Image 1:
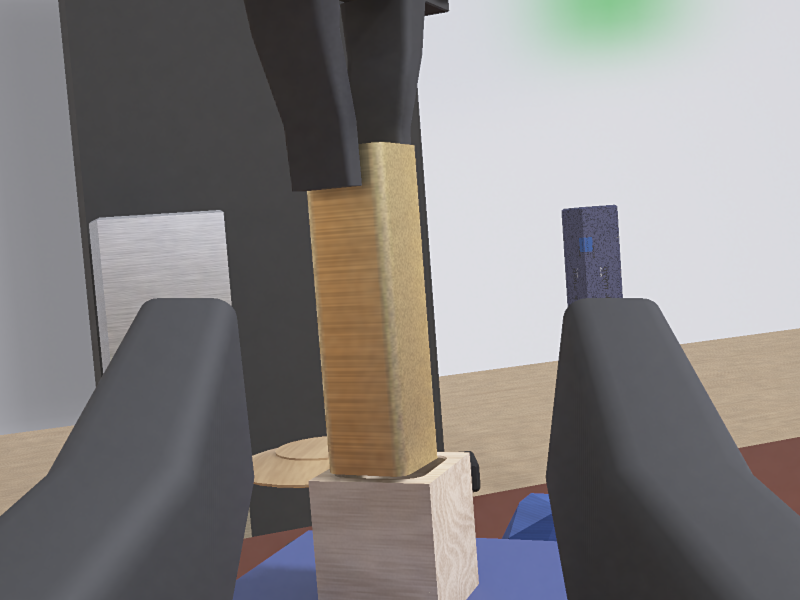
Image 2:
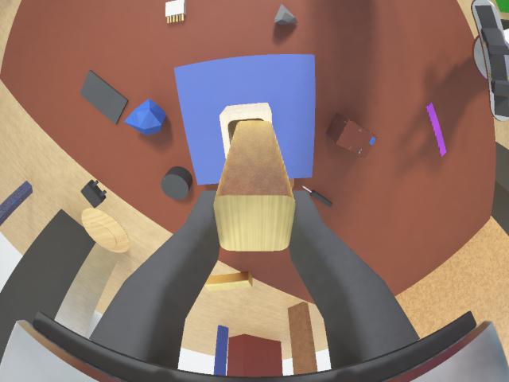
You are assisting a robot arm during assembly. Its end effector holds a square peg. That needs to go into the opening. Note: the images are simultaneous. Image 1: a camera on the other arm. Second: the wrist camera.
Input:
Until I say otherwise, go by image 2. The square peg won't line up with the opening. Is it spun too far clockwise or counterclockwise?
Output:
It's spun 4.4° too far clockwise.

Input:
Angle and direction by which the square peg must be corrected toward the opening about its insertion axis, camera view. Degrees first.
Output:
4.4° counterclockwise

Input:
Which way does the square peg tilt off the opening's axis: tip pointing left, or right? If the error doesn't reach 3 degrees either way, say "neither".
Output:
neither
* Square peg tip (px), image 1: (384, 464)
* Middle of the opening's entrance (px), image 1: (391, 466)
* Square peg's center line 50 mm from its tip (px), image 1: (371, 304)
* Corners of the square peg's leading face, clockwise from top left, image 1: (324, 473), (365, 453), (441, 455), (405, 477)
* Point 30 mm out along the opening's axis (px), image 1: (384, 372)
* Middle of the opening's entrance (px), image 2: (247, 137)
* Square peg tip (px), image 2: (254, 137)
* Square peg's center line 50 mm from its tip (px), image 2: (254, 166)
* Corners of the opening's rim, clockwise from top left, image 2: (226, 121), (264, 118), (266, 152), (231, 155)
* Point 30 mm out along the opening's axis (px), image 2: (246, 151)
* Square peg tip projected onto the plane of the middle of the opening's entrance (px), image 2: (254, 136)
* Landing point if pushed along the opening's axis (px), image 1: (384, 470)
